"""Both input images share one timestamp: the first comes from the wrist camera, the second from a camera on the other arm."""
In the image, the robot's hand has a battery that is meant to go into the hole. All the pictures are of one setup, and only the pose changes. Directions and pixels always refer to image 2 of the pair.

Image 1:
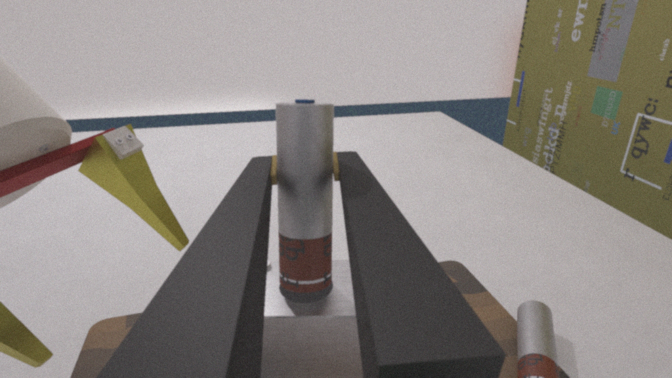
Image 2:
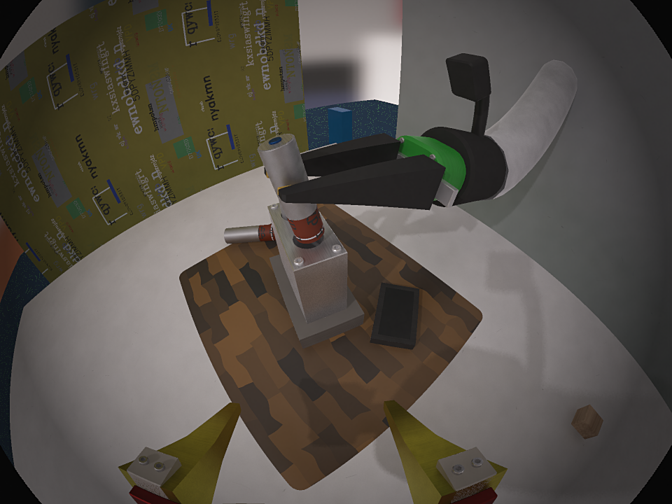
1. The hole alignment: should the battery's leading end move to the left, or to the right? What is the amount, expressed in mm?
Left, 1.9 mm

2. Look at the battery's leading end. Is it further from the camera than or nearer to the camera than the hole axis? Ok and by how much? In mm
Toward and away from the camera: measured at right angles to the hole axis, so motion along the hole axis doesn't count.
Further, 0.6 mm

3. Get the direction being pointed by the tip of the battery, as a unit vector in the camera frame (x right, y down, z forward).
[0.20, 0.64, 0.74]

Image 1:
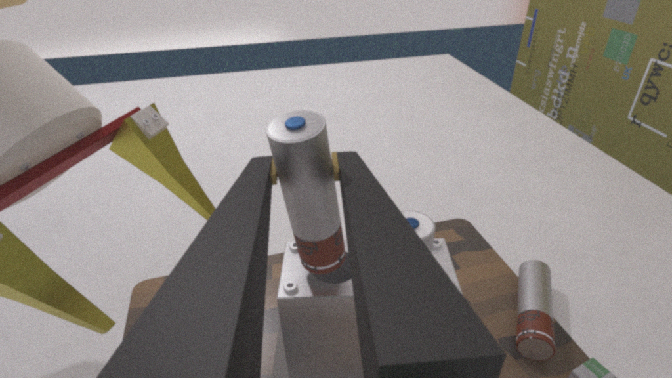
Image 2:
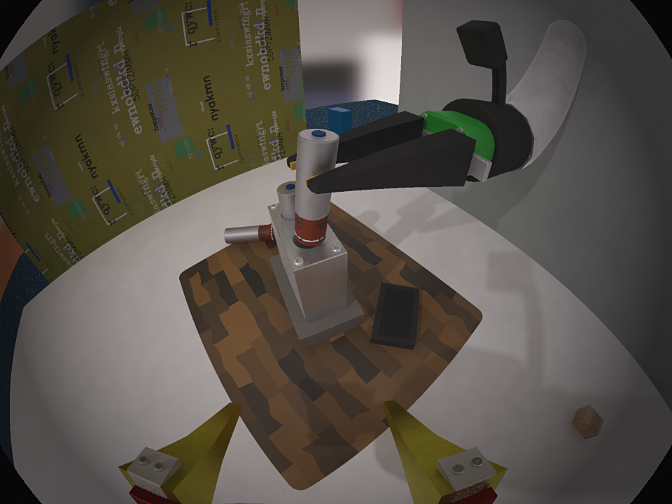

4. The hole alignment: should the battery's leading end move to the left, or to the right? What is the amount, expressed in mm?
Left, 1.6 mm

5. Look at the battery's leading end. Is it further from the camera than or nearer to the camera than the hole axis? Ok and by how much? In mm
Nearer, 5.0 mm

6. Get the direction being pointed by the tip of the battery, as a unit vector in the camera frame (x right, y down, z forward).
[-0.13, 0.67, 0.73]

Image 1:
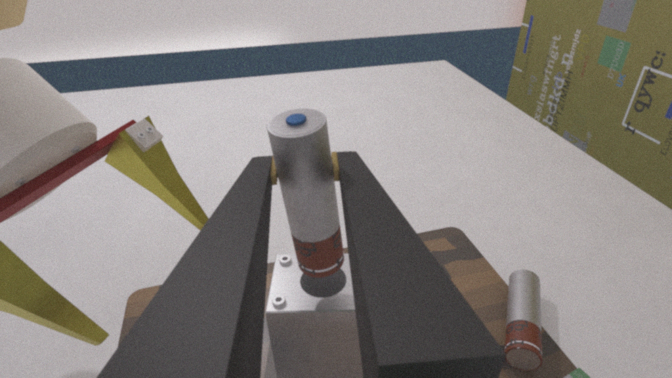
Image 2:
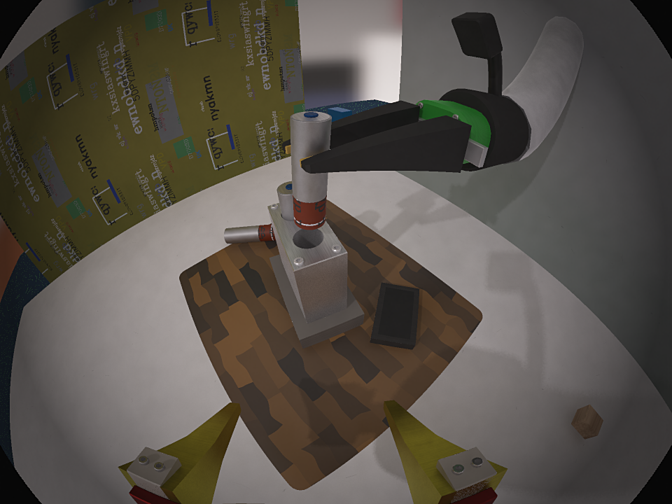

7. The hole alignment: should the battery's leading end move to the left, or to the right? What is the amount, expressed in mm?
Left, 2.7 mm

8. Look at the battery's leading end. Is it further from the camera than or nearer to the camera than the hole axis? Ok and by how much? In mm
Further, 0.5 mm

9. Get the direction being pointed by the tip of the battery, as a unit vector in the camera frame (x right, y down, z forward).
[-0.07, 0.67, 0.74]

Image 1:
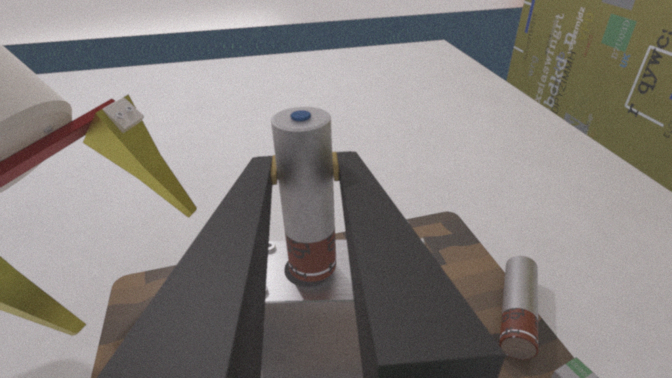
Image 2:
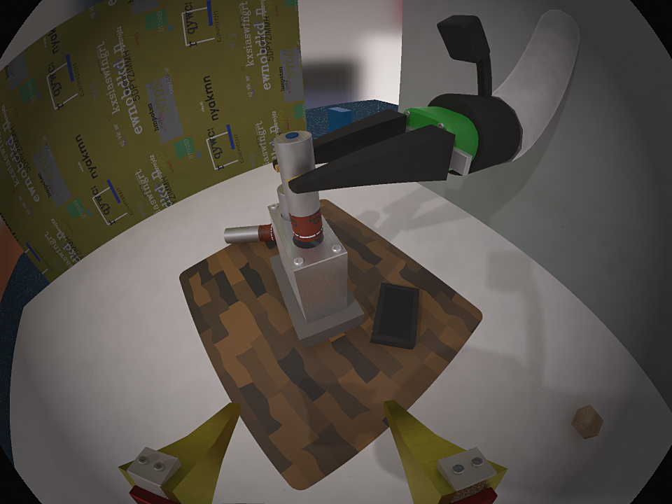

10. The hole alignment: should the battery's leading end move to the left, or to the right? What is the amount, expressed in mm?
Left, 0.8 mm

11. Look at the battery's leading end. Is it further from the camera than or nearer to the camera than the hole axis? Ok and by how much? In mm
Further, 2.4 mm

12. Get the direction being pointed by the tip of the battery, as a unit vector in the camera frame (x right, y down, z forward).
[0.06, 0.68, 0.73]

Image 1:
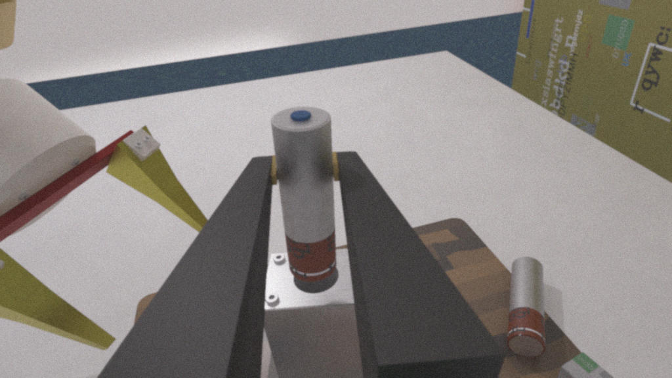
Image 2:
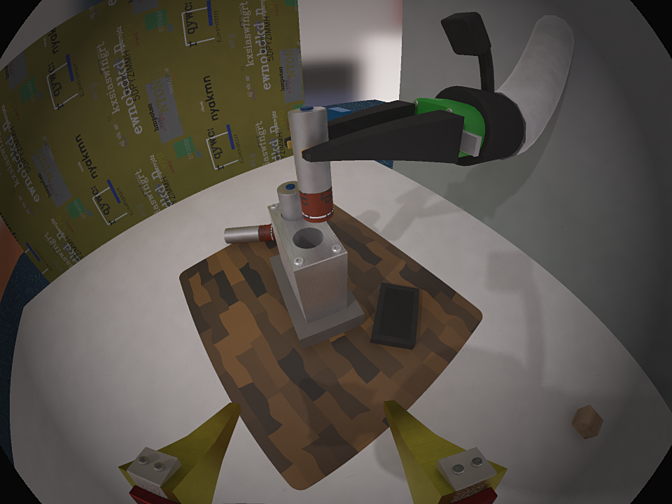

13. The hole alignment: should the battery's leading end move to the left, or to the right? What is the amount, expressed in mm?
Left, 8.9 mm

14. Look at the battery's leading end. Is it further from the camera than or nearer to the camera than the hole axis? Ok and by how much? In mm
Further, 3.7 mm

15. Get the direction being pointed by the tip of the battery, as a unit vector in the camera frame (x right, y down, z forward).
[0.05, 0.74, 0.67]
